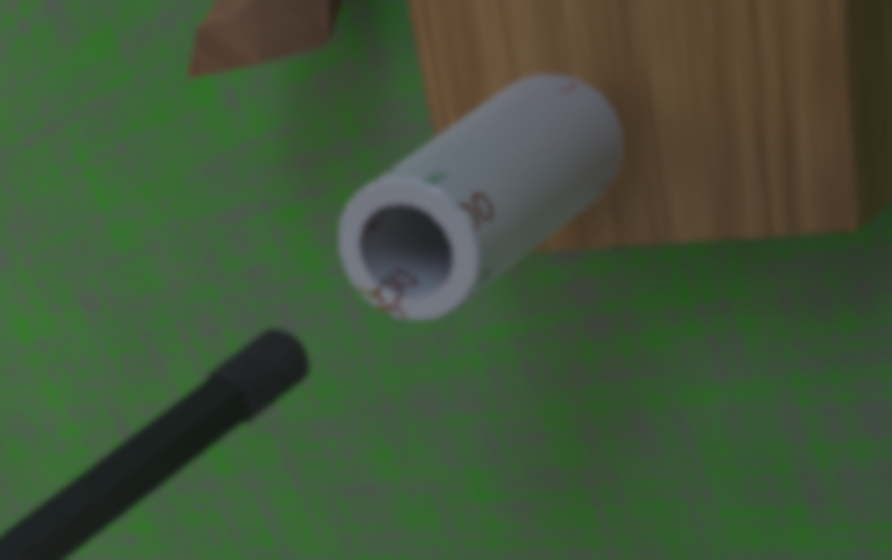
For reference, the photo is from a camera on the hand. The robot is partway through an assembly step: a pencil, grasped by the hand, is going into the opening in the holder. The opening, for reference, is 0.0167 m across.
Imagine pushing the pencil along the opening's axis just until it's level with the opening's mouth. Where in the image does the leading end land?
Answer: x=425, y=249
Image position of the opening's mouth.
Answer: x=404, y=252
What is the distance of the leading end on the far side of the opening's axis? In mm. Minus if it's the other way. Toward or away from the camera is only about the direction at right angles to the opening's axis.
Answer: -3.4
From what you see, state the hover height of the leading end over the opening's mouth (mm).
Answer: 34.4 mm
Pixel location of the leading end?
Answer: x=287, y=352
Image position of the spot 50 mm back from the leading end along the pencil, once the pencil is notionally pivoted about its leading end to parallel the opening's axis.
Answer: x=57, y=524
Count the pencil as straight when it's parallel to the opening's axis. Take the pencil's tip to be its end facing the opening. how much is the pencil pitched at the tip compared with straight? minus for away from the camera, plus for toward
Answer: +4°
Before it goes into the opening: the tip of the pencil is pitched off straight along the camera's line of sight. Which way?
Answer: Toward the lens
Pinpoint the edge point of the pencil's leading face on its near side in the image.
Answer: x=301, y=342
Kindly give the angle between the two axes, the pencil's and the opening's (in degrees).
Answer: 4 degrees
